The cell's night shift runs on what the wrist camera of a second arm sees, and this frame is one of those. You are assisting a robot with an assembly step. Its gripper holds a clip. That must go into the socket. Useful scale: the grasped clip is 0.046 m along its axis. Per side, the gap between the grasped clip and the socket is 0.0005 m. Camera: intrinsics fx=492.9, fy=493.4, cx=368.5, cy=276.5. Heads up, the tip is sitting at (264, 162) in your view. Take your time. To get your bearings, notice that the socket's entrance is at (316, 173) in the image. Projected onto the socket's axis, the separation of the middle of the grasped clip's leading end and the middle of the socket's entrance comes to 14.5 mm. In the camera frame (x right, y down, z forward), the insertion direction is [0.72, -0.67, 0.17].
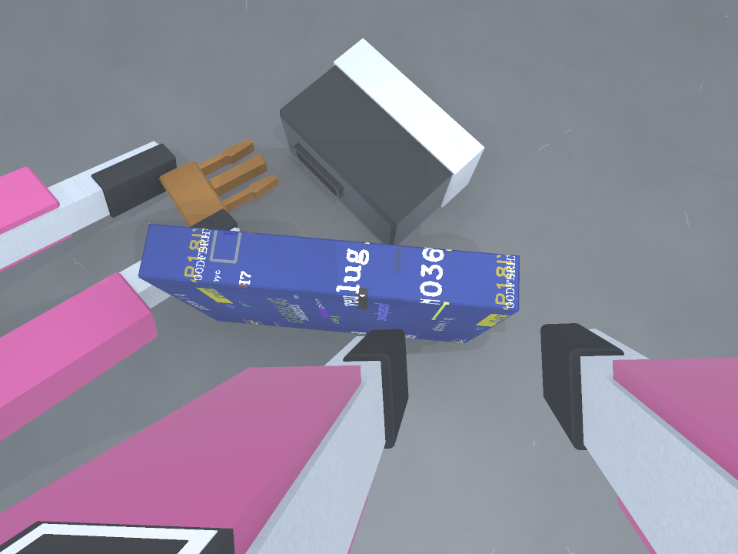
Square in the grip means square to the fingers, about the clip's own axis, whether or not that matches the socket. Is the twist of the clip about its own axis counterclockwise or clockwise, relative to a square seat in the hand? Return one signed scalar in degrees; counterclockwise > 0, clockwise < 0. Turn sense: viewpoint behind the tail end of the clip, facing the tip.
-1
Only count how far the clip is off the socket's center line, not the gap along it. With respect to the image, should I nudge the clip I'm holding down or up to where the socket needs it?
down
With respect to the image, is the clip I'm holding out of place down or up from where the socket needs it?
up
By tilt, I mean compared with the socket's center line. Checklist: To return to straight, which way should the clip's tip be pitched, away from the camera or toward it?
The tip should be pitched 2° toward the camera.
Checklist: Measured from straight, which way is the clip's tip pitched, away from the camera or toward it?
The tip is pitched 2° away from the camera.
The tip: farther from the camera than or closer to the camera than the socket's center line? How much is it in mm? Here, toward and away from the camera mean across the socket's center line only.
Farther, 9 mm
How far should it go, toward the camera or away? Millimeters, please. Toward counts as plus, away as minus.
+9 mm
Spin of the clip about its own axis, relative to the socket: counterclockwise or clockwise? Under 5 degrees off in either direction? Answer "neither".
neither
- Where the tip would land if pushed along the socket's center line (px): (286, 143)
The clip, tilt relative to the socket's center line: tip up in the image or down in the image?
Down
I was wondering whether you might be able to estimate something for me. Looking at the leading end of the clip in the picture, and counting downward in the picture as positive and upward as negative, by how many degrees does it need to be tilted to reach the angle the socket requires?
-11°
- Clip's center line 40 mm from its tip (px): (189, 201)
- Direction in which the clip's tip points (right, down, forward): [0.82, -0.51, 0.25]
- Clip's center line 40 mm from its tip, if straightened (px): (199, 215)
